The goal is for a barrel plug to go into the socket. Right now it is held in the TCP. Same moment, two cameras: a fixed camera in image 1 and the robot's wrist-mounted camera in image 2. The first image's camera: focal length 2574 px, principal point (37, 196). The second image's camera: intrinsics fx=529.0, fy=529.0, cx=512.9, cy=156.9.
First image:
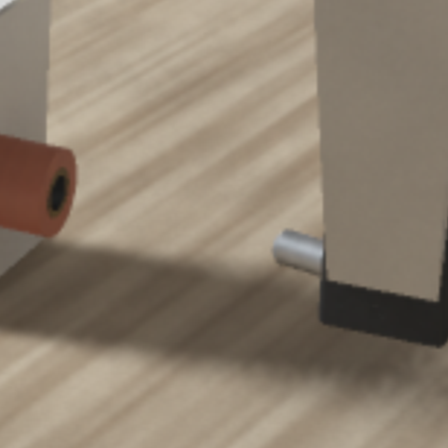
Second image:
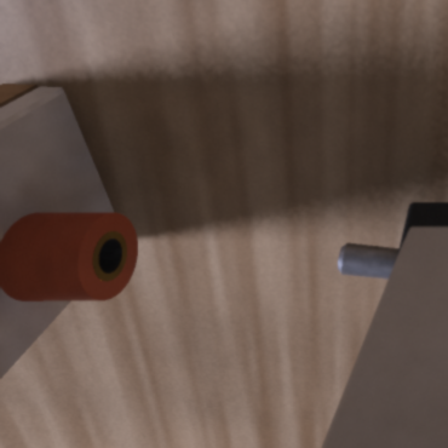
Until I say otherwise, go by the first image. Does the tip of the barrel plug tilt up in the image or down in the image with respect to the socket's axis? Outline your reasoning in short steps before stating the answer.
Tip at (278, 244)
10 mm back along its center line: (336, 262)
If it were straight, that would be at (340, 258)
The difference has a component of 4.9 px down in the image
At about 6.65 px/mm, that's 4.9 / 6.65 = 0.7 mm
Its rear end leans asin(0.7 / 10) = 4° that way, so its tip points up in the image
Final answer: up

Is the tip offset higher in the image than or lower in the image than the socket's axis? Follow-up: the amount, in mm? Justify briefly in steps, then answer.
Tip at (278, 244), socket at (58, 193)
Gap along the axis ≈ 37.7 mm
Pushed straight in, it lands at (55, 196)
Its miss has a component of 3.4 px down in the image
Scale that way ≈ 6.34 px/mm
Offset = 3.4 / 6.34 = 0.5 mm
Final answer: lower, 0.5 mm

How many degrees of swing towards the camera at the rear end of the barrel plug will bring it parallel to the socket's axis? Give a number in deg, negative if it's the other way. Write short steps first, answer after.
If it were straight, the barrel plug would be seen about 73° from end-on
It's seen about 65° from end-on
Its rear end leans 73 - 65 = 8° closer to the camera, so its tip points farther from the camera
Final answer: -8

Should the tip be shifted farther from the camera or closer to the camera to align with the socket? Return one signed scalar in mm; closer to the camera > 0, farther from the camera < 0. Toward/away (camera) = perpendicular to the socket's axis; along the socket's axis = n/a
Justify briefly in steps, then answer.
The first image: tip at (278, 244), socket at (58, 193)
The second image: tip at (340, 258), socket at (110, 255)
Let g be the gap along the axis, d the offset away from the first image's camera, and s the offset downward in the first image
s ≈ 0.5 mm
In the first image it looks 34.7 mm out along the axis: 0.93 g + 0.37 d = 34.7
In the second image it looks 0.5 mm across the axis (down is positive): -0.97 d - 0.26 s = 0.5
Solving: g = 37.6 mm, d = -0.6 mm
Final answer: -0.6
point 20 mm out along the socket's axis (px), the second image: (233, 255)
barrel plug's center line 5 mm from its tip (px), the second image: (369, 261)
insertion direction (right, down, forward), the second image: [-1.00, -0.01, -0.07]
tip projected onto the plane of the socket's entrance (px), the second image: (112, 259)
